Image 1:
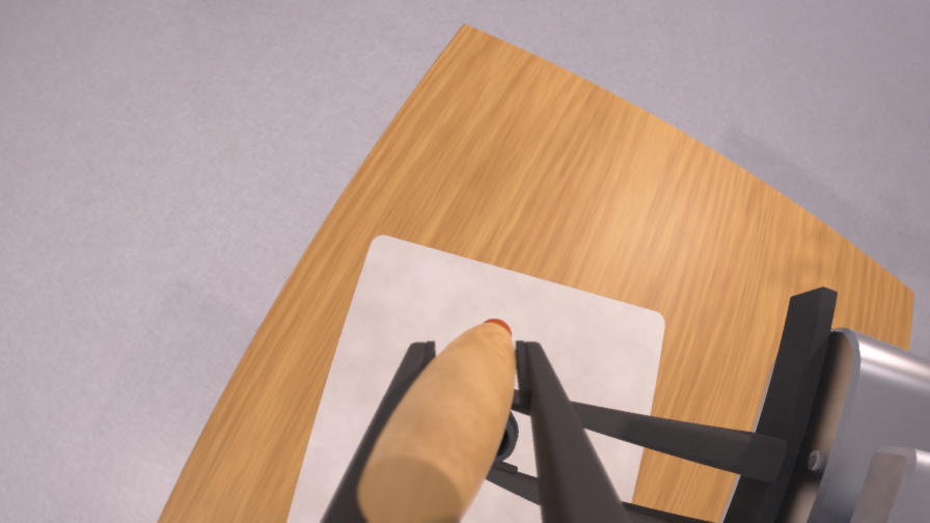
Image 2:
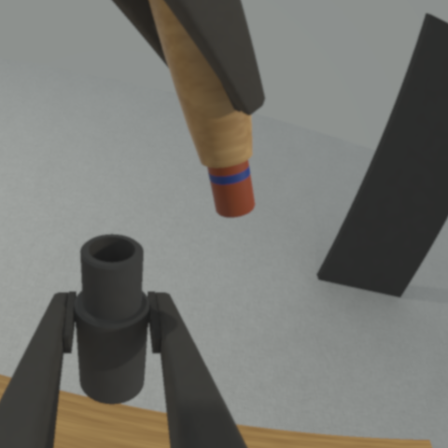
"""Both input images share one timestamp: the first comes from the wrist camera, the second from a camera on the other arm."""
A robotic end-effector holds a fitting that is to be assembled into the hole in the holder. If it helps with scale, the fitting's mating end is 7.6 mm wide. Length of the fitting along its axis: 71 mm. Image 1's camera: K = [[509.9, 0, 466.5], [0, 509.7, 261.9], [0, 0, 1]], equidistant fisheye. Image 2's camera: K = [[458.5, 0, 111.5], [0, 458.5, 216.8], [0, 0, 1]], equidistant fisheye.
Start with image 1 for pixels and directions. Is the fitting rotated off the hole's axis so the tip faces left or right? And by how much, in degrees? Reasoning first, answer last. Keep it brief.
Tip at (494, 334)
50 mm back along its center line: (452, 418)
If it were straight, that would be at (510, 325)
The difference has a component of 57.5 px left
At about 8.16 px/mm, that's 57.5 / 8.16 = 7.0 mm
Its rear end leans asin(7.0 / 50) = 8° that way, so its tip points right
Answer: right, 8°

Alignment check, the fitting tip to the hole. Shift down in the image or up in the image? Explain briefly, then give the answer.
Tip at (494, 334), hole at (492, 440)
Gap along the axis ≈ 3.9 mm
Pushed straight in, it lands at (494, 335)
Its miss has a component of 105.8 px up in the image
Scale that way ≈ 4.37 px/mm
Offset = 105.8 / 4.37 = 24.2 mm
Answer: down

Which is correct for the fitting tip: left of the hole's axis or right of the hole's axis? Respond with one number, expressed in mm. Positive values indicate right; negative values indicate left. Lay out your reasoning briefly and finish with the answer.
Tip at (494, 334), hole at (492, 440)
Gap along the axis ≈ 3.9 mm
Pushed straight in, it lands at (494, 335)
Its miss has a component of 1.6 px right
Scale that way ≈ 4.43 px/mm
Offset = 1.6 / 4.43 = 0.4 mm
Answer: 0.4

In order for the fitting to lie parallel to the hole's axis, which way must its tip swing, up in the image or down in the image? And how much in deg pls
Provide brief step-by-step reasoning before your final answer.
Tip at (494, 334)
50 mm back along its center line: (452, 418)
If it were straight, that would be at (510, 325)
The difference has a component of 94.0 px down in the image
At about 8.08 px/mm, that's 94.0 / 8.08 = 11.6 mm
Its rear end leans asin(11.6 / 50) = 13° that way, so its tip points up in the image
Answer: down, 13°

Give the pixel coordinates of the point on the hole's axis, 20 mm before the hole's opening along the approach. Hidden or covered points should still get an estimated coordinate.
(495, 459)

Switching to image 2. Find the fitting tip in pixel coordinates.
(235, 208)

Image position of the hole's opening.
(111, 249)

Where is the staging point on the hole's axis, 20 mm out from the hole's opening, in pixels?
(111, 137)

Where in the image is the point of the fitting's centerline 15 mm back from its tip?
(221, 132)

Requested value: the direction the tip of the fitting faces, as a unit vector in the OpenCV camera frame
[0.27, 0.87, 0.42]

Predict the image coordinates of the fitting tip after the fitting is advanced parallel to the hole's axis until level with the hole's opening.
(233, 226)
